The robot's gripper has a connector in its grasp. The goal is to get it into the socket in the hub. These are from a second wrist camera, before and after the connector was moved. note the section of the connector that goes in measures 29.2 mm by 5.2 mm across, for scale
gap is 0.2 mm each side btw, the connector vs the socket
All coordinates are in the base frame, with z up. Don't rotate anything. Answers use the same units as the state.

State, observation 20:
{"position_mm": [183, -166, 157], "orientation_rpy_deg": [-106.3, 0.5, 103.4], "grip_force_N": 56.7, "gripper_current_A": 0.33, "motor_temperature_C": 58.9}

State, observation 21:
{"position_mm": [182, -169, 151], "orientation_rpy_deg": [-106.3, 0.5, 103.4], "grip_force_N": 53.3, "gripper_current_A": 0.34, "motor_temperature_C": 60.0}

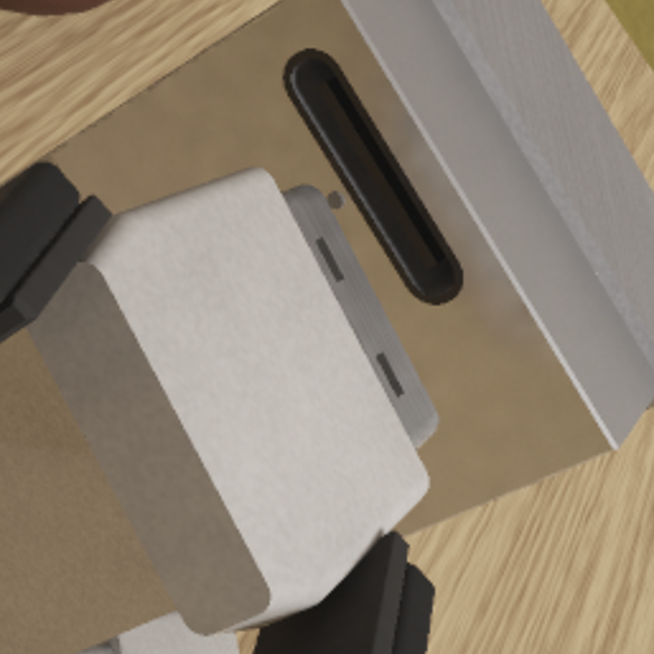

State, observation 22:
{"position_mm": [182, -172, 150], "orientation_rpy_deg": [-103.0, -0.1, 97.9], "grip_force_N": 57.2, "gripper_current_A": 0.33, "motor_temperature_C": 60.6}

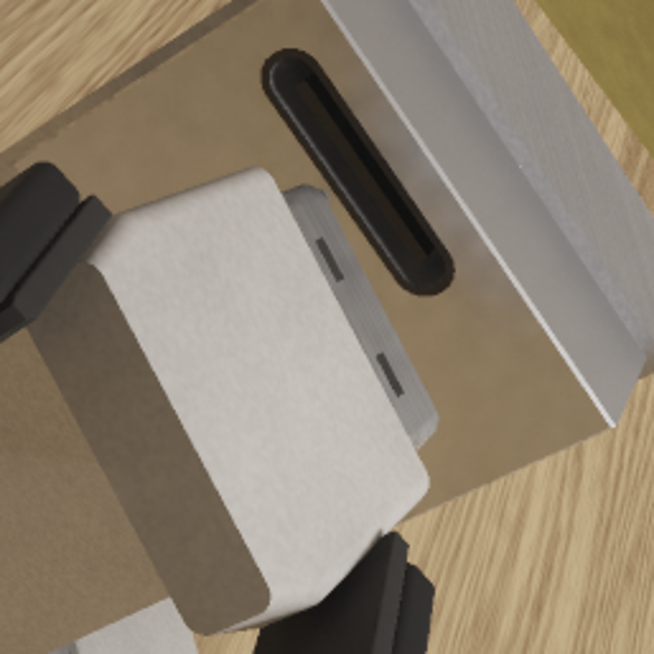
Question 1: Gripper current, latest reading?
0.33 A
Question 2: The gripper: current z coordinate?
150
